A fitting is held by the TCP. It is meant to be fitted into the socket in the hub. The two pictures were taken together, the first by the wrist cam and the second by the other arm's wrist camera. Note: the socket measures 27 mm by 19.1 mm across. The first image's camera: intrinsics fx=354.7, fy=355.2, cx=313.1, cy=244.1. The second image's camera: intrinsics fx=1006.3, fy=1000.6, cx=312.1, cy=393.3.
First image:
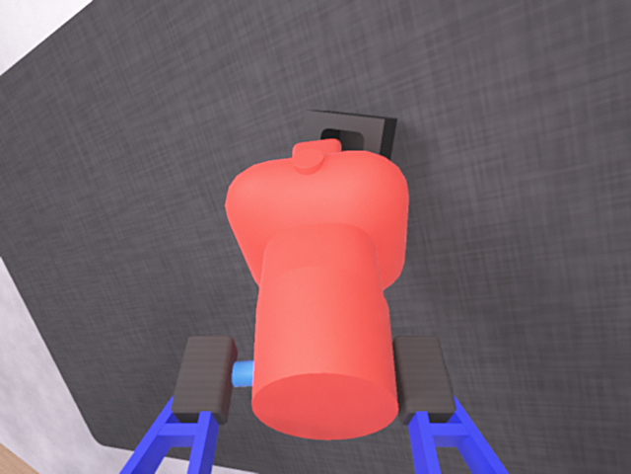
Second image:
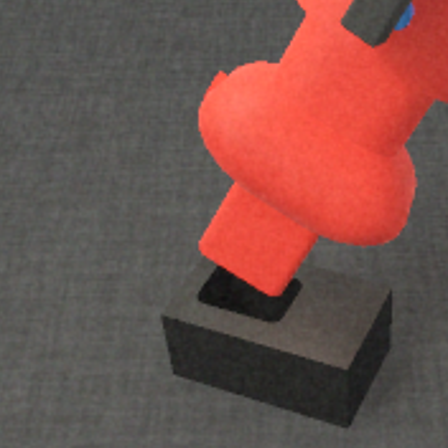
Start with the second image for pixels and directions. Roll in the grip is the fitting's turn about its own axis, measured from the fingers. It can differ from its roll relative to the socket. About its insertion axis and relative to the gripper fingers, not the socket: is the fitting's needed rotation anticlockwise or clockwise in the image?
clockwise
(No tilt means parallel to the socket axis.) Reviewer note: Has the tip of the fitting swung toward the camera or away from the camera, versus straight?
The tip has swung 9° toward the camera.
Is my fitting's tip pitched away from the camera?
No.
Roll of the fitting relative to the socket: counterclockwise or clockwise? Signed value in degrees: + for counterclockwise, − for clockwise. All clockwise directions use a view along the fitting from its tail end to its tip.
8
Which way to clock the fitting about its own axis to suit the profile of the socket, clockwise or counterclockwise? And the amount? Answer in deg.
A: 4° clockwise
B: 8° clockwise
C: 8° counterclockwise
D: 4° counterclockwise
B
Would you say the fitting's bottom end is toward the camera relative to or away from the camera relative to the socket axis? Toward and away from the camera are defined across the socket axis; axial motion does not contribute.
Toward
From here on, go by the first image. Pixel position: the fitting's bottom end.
(320, 168)
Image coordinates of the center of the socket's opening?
(339, 163)
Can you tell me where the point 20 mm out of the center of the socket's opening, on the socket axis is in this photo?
(321, 169)
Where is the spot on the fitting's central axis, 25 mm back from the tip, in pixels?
(321, 211)
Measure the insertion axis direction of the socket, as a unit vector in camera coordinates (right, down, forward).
[0.40, -0.32, 0.86]
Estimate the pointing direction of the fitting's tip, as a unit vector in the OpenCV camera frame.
[0.00, -0.73, 0.68]
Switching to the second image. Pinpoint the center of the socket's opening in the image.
(249, 290)
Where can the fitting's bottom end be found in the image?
(243, 263)
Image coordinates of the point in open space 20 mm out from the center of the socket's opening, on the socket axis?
(243, 237)
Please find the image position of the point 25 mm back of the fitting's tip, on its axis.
(288, 190)
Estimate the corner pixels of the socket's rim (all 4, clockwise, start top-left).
(222, 258), (306, 281), (278, 325), (192, 300)
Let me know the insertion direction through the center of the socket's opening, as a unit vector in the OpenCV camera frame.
[0.04, 0.64, 0.76]
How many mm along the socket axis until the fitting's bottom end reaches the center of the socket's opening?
13 mm
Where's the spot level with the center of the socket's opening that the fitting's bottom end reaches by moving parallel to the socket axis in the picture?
(248, 298)
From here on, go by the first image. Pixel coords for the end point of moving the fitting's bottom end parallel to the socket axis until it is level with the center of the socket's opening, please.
(332, 164)
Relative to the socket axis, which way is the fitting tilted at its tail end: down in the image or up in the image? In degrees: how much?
Down, 33°
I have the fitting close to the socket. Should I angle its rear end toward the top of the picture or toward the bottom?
Top
